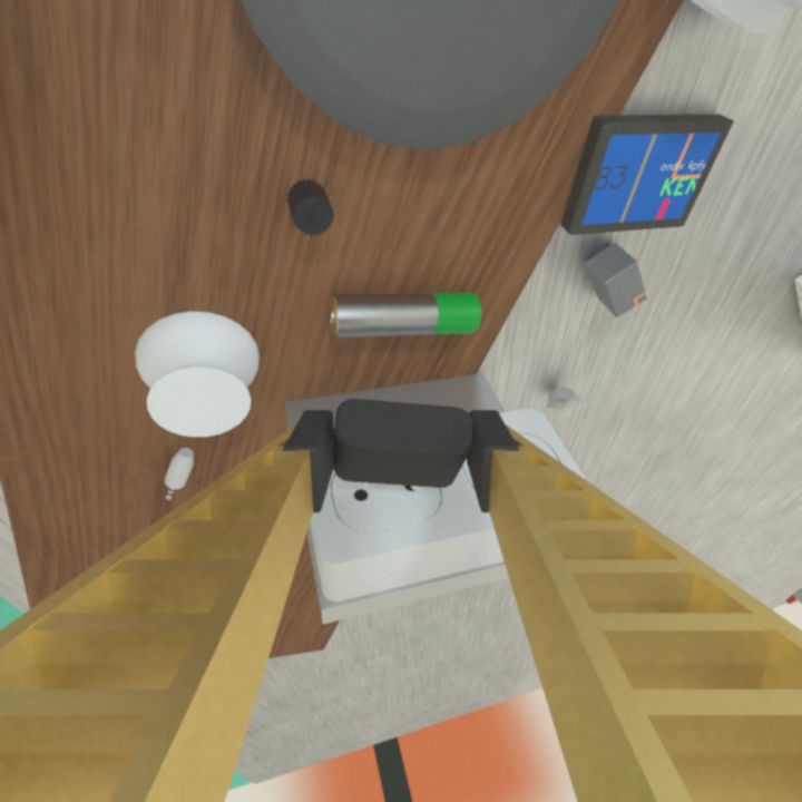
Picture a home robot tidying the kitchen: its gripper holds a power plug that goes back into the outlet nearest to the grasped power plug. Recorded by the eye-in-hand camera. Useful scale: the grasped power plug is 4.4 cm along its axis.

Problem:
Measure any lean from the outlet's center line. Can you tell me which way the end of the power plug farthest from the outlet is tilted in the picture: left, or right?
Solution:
Right

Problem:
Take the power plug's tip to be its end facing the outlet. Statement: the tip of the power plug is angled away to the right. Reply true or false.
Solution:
false

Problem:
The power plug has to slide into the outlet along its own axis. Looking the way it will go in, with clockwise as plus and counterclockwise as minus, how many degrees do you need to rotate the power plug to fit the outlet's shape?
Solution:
-15.9°

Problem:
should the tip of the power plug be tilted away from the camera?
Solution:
no

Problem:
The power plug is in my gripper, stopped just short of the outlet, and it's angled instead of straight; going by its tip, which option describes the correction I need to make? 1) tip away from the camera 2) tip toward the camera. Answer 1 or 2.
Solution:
2

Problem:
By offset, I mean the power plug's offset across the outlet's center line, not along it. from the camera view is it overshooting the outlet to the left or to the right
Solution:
to the right

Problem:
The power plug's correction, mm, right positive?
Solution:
-1.1 mm

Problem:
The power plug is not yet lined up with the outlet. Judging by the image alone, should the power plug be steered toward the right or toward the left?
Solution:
Toward the left

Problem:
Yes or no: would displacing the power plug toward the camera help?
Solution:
No

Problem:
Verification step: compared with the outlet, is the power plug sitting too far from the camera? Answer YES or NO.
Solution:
NO
